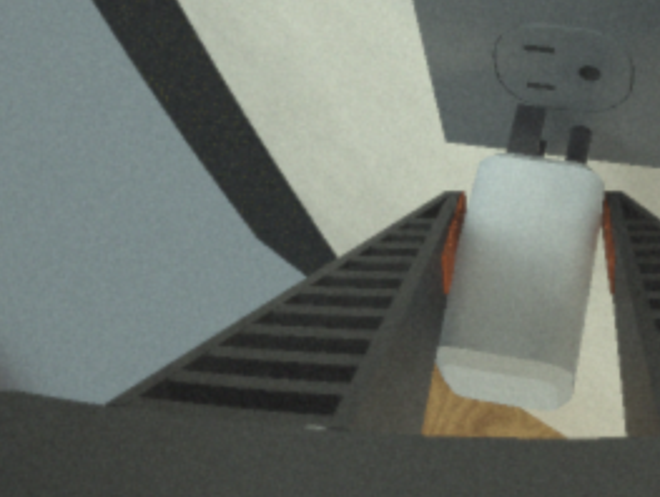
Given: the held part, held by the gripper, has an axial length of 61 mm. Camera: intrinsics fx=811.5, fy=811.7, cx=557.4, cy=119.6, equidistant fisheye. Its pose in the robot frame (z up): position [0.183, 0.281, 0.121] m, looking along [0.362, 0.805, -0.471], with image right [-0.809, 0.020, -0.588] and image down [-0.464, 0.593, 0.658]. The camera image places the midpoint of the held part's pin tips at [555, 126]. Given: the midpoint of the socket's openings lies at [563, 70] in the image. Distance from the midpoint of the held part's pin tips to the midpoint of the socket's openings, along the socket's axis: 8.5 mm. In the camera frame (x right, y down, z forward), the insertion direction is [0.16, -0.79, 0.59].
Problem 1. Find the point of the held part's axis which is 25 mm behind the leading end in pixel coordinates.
[535, 224]

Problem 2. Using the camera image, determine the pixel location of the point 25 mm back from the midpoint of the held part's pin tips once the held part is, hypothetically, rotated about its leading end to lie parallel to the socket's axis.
[535, 223]

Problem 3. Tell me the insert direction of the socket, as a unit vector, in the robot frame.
[0.45, 0.01, -0.89]

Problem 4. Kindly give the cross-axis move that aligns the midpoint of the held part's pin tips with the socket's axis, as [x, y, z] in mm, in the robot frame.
[-0.4, -9.4, -0.2]

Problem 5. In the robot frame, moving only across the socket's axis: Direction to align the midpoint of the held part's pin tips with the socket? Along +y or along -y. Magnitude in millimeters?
9.4 mm -y

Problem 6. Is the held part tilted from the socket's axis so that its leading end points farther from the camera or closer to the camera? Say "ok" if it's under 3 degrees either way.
ok

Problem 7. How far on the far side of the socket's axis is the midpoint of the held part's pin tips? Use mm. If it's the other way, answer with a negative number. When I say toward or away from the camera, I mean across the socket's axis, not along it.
9.4

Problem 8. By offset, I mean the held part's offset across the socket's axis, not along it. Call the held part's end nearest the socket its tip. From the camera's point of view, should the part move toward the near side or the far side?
Toward the near side.

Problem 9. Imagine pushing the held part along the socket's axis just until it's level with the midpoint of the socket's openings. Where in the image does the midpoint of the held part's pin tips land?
[561, 97]
